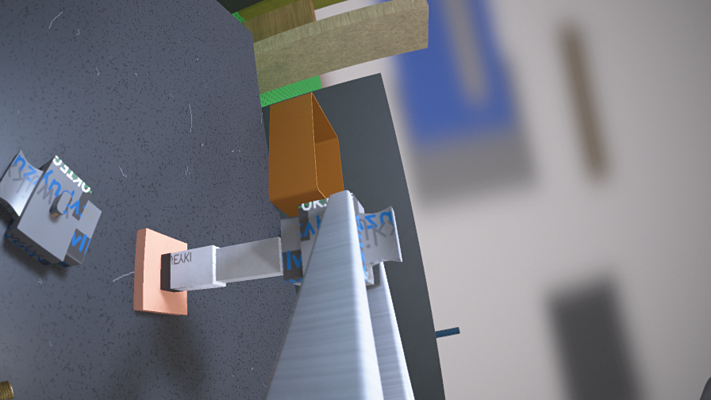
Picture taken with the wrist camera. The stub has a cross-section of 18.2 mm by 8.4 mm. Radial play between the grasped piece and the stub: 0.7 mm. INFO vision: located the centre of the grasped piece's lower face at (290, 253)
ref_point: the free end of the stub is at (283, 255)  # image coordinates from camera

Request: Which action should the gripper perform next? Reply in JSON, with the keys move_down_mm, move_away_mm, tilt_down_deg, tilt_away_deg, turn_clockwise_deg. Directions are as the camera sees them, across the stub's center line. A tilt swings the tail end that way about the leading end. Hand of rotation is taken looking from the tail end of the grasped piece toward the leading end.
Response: {"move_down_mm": 0.4, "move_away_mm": 6.4, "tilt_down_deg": 0, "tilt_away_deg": 0, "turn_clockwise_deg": 0}
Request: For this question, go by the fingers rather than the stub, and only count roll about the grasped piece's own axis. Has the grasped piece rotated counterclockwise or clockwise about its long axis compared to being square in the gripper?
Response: counterclockwise
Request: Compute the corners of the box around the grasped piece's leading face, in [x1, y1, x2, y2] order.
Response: [279, 218, 301, 286]
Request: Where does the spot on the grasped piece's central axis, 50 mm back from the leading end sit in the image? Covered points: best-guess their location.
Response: (393, 234)
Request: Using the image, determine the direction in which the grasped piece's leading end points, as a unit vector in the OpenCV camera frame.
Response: [-0.96, 0.20, 0.18]
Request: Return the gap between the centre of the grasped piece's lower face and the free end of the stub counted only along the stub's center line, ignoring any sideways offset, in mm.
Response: 7.1 mm
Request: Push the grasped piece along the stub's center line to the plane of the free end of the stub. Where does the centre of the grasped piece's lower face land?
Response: (277, 255)
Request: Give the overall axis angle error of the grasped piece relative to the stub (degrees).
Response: 0 degrees
